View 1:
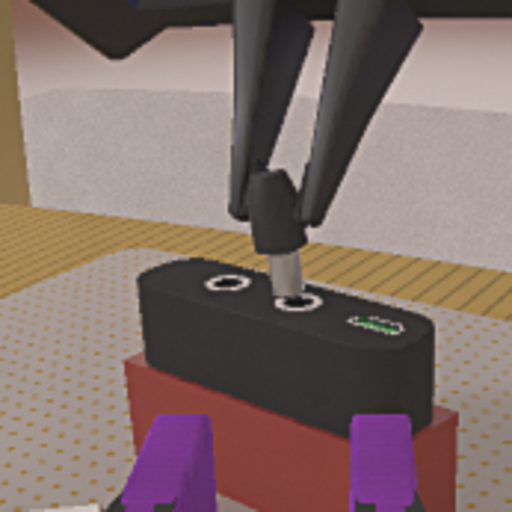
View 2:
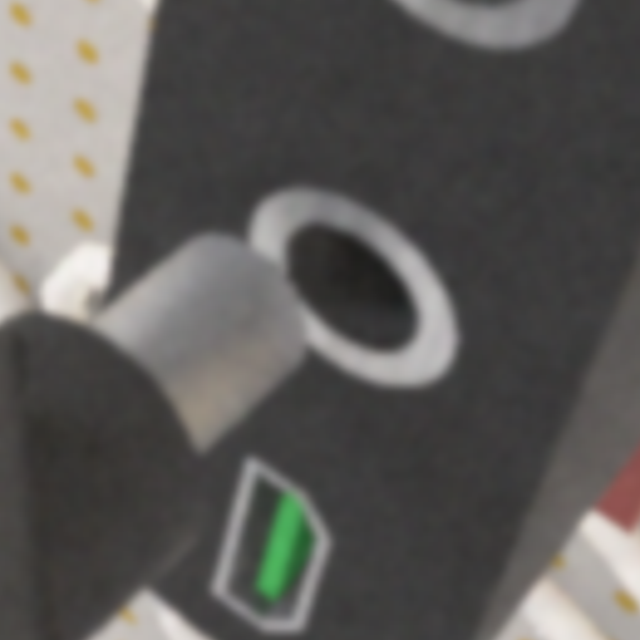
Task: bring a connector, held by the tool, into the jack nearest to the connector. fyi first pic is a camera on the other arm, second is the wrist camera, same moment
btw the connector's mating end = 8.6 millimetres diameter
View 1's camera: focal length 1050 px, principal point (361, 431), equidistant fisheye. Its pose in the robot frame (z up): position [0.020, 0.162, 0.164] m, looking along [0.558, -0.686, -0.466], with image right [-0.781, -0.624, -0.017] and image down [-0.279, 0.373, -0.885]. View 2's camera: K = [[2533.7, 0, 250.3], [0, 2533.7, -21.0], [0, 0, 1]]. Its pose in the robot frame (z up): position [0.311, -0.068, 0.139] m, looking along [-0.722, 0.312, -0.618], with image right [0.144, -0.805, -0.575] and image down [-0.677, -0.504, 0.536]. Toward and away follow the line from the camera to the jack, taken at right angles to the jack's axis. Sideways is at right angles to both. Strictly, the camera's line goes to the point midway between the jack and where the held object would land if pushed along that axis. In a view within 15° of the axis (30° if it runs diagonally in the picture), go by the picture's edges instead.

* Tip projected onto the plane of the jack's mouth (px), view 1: (290, 307)
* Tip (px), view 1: (290, 295)
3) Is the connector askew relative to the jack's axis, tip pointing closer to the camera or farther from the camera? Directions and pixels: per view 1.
Closer
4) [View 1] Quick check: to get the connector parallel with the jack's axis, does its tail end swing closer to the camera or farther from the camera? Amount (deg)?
3.4° closer
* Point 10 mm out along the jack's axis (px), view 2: (242, 409)
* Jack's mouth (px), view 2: (351, 288)
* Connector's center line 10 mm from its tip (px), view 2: (138, 394)
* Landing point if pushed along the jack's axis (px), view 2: (289, 256)
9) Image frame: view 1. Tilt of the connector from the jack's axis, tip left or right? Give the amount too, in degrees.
7.2° right
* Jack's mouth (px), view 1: (298, 302)
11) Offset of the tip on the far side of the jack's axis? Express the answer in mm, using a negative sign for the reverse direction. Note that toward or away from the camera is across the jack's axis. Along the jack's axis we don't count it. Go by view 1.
-3.4
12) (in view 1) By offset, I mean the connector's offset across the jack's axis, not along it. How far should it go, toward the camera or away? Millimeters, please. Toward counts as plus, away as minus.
-3.4 mm
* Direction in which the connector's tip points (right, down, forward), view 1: [0.15, 0.90, 0.42]
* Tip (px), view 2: (254, 293)
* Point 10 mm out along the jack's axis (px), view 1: (296, 268)
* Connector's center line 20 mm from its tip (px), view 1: (277, 225)
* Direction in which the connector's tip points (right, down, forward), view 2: [0.58, -0.42, 0.69]
